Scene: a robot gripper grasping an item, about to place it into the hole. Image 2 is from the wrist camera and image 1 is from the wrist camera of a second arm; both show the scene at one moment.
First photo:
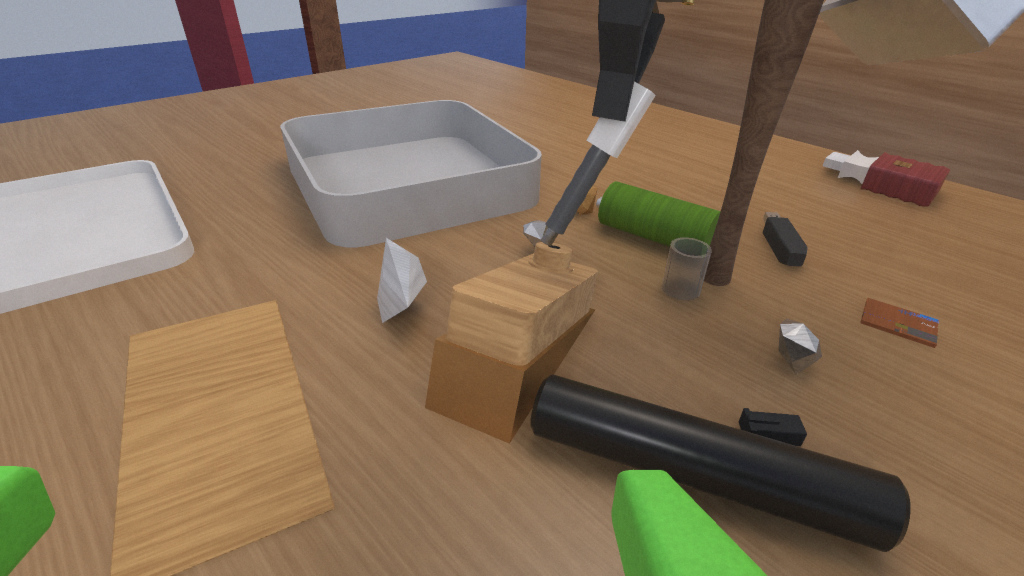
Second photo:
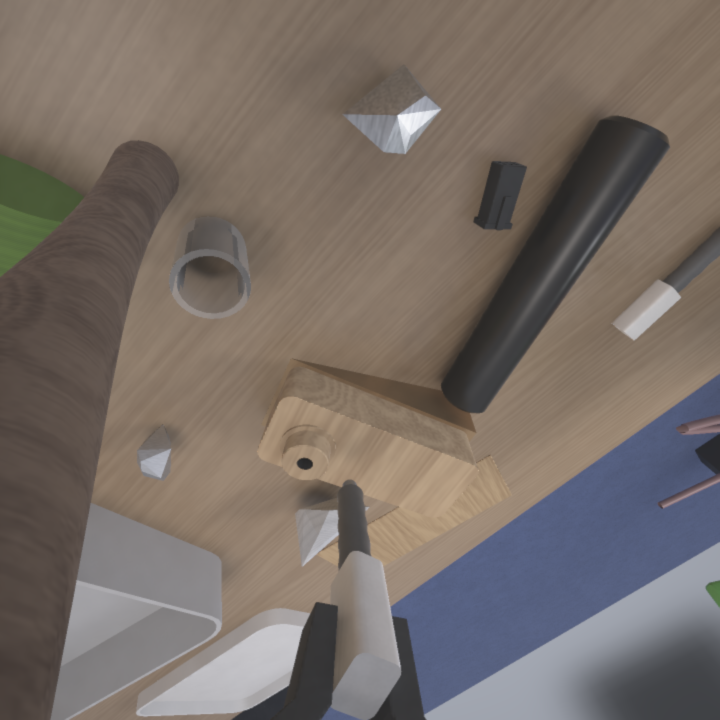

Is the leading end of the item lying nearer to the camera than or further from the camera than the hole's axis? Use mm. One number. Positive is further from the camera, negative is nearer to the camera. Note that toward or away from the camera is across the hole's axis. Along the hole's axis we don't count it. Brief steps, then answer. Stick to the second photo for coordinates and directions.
The second photo: tip at (349, 485), hole at (304, 463)
The first photo: tip at (546, 242), hole at (554, 246)
Let g be the gap along the axis, d the offset away from the second photo's camera, and s the offset to the right in the second photo
s ≈ 17.3 mm
In the second photo it looks 5.3 mm out along the axis: 0.71 g + 0.7 d - 0.06 s = 5.3
In the first photo it looks -3.9 mm across the axis (right is positive): -1.0 d - 0.01 s = -3.9
Solving: g = 5.3 mm, d = 3.7 mm
Answer: 3.7
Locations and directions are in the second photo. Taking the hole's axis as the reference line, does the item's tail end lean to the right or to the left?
right
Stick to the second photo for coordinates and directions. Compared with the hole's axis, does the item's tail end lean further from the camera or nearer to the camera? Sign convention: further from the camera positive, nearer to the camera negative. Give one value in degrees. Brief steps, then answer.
If it were straight, the item would be seen about 48° from end-on
It's seen about 29° from end-on
Its tail end leans 48 - 29 = 19° nearer to the camera, so its tip points further from the camera
Answer: -19
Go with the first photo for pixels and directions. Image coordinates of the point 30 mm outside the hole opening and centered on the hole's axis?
(566, 183)
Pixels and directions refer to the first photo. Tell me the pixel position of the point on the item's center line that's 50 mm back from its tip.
(607, 140)
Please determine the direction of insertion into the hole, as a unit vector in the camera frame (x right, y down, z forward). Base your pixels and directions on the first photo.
[-0.17, 0.94, 0.31]
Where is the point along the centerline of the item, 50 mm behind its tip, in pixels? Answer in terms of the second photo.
(357, 588)
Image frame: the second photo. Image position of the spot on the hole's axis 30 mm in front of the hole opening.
(291, 535)
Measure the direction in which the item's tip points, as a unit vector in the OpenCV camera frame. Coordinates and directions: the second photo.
[-0.07, -0.18, 0.98]
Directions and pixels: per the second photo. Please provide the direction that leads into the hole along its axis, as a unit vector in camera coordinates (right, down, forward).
[0.01, -0.49, 0.87]
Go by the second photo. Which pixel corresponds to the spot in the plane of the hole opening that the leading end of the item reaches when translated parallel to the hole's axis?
(350, 475)
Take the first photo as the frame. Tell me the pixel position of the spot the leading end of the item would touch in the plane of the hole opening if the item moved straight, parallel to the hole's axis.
(544, 253)
